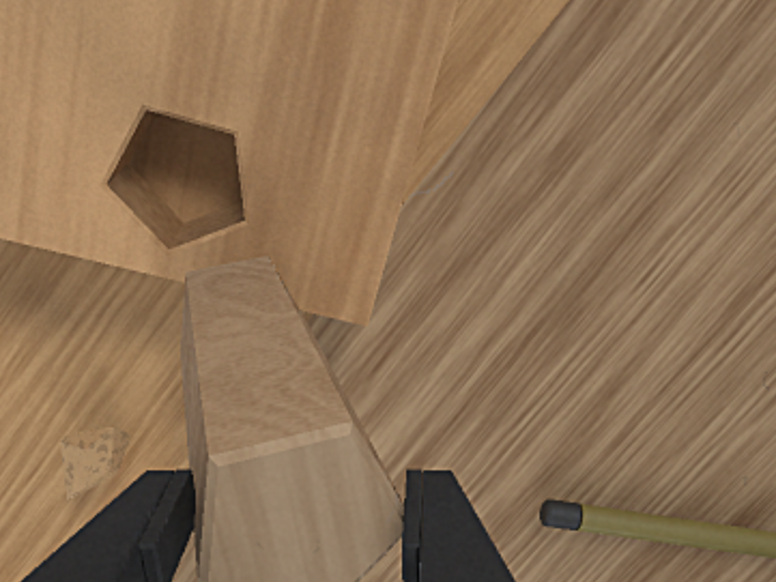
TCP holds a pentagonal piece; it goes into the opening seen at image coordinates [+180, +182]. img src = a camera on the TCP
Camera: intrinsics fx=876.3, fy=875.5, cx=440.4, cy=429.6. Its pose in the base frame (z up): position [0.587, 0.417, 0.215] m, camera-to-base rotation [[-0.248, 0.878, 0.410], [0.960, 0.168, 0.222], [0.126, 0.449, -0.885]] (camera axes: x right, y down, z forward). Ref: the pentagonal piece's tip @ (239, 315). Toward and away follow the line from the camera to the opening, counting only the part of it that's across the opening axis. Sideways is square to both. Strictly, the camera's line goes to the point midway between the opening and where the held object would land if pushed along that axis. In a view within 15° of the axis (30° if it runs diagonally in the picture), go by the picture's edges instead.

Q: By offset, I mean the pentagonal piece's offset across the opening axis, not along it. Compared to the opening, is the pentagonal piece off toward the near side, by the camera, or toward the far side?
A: Toward the far side, 23 mm.

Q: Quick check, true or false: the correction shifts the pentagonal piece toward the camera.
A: True

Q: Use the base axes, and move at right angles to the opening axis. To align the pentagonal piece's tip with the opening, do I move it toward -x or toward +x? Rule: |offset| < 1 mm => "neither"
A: -x

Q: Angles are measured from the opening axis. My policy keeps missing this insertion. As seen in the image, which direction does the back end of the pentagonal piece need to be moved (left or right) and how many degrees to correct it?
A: Left, 7 degrees

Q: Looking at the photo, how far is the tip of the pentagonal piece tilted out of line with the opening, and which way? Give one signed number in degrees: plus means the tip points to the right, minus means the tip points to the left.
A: -7°

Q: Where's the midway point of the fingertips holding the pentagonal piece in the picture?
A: (301, 491)

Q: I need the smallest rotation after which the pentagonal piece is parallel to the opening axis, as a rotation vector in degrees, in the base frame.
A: [8, 5, 0]

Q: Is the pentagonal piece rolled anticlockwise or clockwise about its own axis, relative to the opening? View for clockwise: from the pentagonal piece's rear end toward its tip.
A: Anticlockwise

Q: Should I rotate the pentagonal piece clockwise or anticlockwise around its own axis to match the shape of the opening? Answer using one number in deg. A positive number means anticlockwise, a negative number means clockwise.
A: -24

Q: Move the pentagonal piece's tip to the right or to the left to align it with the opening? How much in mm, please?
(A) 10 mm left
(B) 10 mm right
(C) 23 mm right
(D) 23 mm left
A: D

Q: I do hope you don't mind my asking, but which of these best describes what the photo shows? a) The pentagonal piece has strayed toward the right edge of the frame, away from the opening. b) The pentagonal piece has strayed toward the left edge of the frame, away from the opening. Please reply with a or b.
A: a

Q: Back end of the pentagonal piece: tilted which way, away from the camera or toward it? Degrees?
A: Toward the camera, 7°

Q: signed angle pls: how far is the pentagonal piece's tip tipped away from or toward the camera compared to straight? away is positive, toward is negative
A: +7°

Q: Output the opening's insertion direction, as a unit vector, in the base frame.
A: [0.00, 0.00, -1.00]

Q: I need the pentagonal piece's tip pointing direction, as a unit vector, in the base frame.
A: [0.09, -0.14, -0.99]

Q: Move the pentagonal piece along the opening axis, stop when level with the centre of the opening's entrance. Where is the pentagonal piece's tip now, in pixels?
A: (240, 310)

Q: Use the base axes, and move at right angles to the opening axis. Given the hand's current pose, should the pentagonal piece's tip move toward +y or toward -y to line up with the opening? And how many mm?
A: -y, 18 mm
